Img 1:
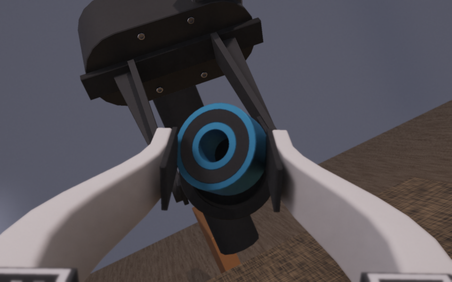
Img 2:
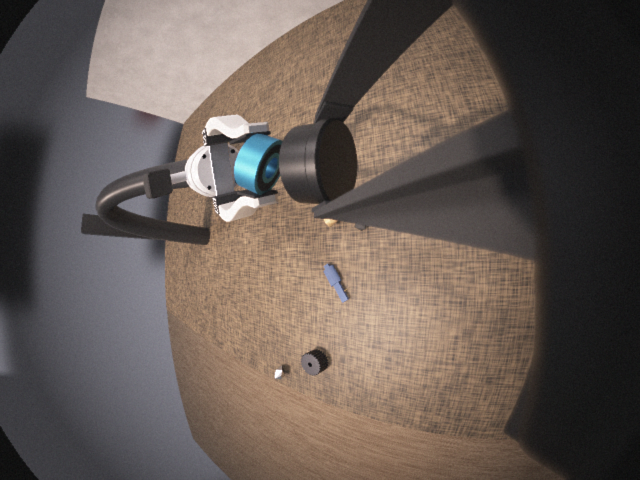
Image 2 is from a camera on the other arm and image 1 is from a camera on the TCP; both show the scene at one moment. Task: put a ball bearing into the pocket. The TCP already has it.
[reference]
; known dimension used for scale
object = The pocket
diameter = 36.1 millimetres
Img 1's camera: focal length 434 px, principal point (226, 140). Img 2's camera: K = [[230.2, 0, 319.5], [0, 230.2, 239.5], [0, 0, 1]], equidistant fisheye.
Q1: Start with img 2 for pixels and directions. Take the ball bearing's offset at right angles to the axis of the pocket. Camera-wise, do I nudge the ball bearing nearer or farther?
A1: farther
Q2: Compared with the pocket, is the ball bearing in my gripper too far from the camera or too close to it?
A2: It's too close to the camera.
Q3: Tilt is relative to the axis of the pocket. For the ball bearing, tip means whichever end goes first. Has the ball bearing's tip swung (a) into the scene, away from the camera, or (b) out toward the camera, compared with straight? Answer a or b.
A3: a
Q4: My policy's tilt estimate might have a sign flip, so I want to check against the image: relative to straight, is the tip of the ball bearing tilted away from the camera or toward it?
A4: The tip is tilted away from the camera.
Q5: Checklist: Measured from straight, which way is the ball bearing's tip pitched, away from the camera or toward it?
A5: The tip is pitched 15° away from the camera.
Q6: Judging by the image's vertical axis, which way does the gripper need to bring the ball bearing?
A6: Up
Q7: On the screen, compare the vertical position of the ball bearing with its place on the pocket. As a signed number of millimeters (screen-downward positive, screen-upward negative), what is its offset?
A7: +1 mm
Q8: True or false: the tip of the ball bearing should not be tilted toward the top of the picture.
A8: False
